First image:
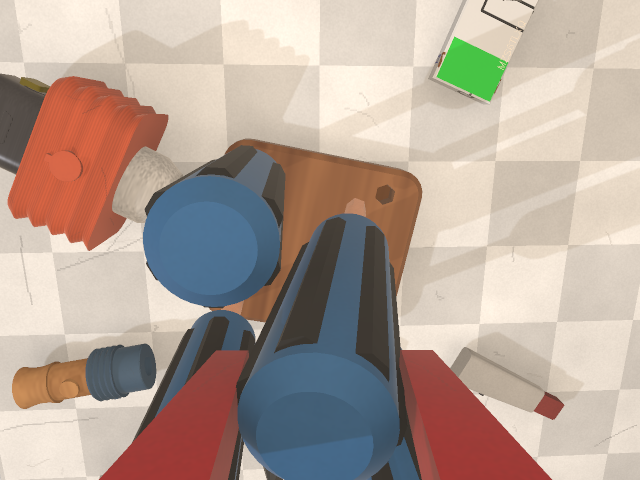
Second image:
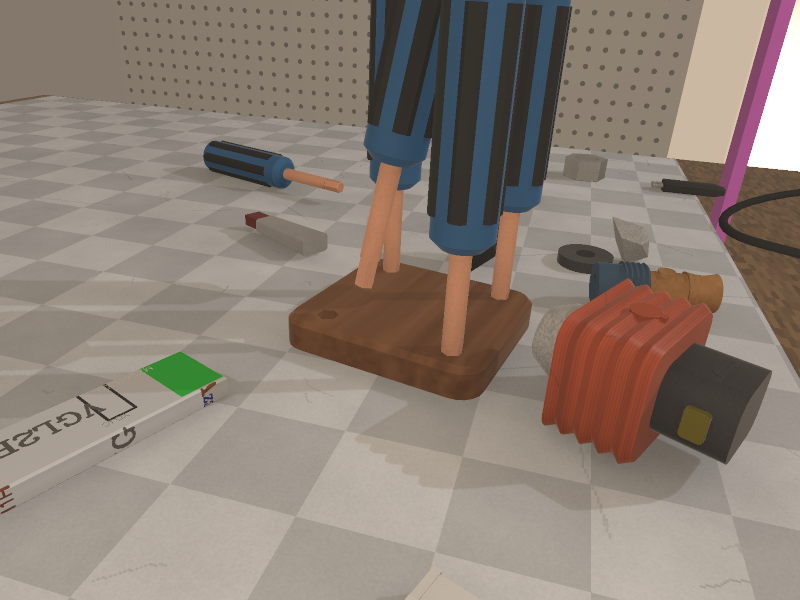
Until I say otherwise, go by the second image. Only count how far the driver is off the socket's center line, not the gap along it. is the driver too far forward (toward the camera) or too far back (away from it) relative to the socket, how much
too far forward, 2.0 mm
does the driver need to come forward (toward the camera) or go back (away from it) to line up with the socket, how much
back, 2.0 mm
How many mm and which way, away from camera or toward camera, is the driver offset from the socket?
2.0 mm toward the camera.
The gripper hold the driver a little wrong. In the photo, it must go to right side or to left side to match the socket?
Left side
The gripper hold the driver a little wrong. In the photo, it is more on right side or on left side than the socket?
Right side
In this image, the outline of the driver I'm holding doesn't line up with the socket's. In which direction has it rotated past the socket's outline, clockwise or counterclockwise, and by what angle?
Counterclockwise, 21°.
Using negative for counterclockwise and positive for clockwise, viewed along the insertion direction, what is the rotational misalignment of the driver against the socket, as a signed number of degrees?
-21°
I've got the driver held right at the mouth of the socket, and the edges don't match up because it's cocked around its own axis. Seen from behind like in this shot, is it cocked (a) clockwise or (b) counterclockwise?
b
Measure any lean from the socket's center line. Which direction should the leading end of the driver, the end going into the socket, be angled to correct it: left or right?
right
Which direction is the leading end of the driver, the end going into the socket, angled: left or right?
left
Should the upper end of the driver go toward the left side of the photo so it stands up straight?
Yes
